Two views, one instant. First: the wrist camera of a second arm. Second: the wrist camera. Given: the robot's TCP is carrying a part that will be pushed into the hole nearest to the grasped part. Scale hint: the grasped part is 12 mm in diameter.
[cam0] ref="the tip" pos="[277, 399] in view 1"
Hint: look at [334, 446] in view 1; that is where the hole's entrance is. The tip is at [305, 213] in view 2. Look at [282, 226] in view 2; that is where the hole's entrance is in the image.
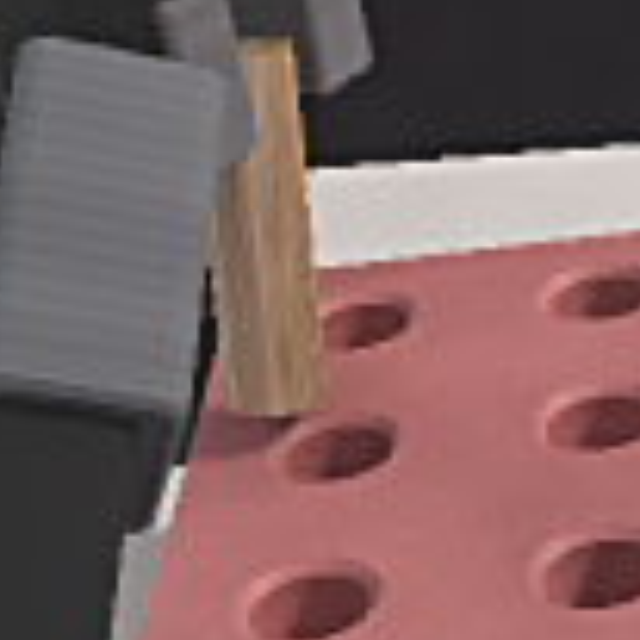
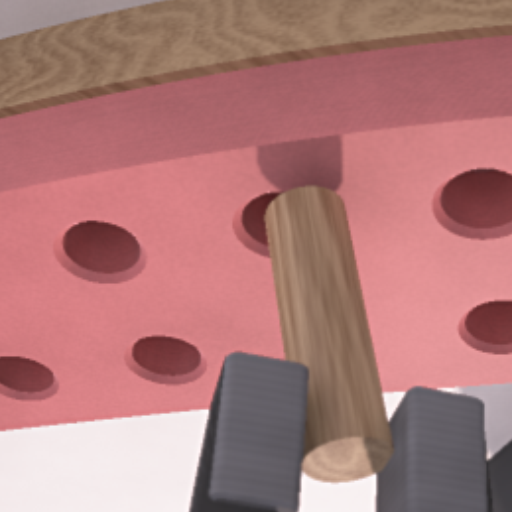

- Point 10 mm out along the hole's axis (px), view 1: [317, 372]

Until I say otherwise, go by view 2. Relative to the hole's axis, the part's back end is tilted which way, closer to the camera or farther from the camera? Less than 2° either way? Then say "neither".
neither

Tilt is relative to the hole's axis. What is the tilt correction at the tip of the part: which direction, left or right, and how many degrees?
Right, 11°

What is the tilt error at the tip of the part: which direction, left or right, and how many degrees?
Left, 11°

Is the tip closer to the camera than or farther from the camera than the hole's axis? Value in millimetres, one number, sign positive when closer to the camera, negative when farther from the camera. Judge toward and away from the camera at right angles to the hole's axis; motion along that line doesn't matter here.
8

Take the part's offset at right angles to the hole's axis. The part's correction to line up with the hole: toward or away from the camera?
Away
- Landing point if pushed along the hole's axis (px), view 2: [307, 194]
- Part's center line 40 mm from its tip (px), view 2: [346, 448]
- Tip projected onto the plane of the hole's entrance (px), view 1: [284, 428]

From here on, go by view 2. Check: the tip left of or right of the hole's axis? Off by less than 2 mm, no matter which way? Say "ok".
Right

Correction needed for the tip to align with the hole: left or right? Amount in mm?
Left, 3 mm
